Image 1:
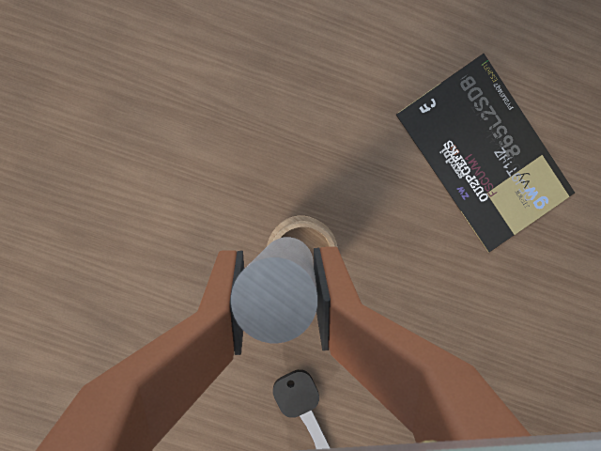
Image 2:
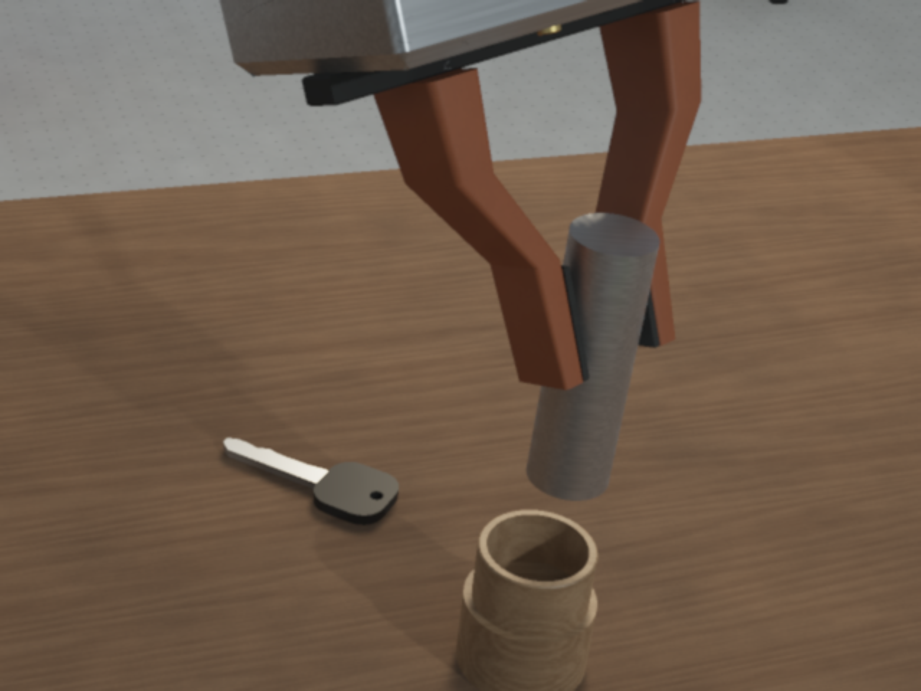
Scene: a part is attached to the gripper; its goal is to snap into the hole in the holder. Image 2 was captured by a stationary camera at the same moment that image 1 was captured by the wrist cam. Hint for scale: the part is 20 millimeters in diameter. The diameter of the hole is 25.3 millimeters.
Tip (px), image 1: (287, 263)
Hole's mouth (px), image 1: (303, 256)
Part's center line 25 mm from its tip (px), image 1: (283, 273)
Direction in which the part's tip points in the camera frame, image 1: [0.01, -0.04, 1.00]
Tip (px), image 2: (567, 475)
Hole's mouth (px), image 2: (538, 547)
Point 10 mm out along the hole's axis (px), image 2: (543, 515)
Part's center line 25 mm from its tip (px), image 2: (584, 388)
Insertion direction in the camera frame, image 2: [-0.09, 0.84, 0.54]
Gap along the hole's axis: 19 mm
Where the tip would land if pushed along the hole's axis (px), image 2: (557, 536)
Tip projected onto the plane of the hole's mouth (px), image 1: (287, 257)

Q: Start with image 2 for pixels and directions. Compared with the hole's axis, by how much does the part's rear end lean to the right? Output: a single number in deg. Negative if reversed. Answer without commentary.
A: +2

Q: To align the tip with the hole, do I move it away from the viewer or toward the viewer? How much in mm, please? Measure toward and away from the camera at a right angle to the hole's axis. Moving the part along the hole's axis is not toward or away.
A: Toward, 5 mm

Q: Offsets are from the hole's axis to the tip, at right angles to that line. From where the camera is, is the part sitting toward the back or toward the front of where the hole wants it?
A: back

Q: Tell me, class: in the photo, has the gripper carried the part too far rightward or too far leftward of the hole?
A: It has carried it too far rightward.

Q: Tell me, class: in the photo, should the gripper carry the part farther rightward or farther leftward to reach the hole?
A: It should carry it farther leftward.

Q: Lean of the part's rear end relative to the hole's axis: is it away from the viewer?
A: Yes

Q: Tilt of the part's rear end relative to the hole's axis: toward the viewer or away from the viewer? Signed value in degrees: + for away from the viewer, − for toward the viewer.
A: +2

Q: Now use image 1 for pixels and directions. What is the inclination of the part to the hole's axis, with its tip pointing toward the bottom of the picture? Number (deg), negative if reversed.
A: 0

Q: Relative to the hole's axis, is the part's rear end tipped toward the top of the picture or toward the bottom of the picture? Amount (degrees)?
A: 0°
